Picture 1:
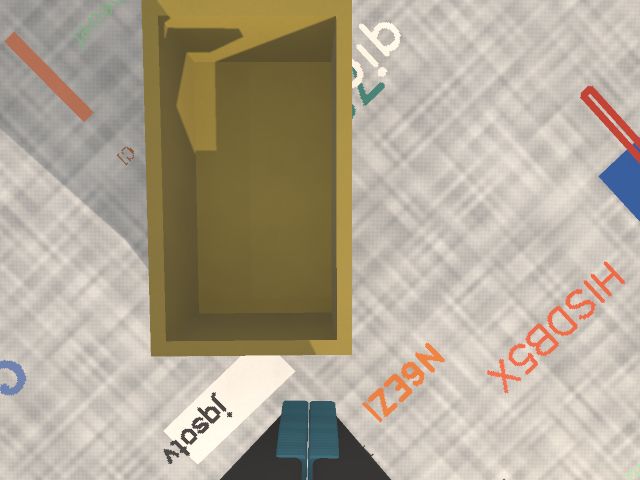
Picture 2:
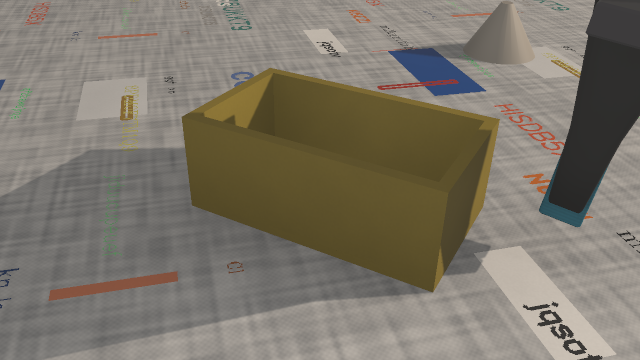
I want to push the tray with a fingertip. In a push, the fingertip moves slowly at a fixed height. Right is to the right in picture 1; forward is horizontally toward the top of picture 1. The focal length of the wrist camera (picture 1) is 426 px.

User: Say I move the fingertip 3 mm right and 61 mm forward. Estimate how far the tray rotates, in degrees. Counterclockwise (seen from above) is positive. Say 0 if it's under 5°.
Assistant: 13
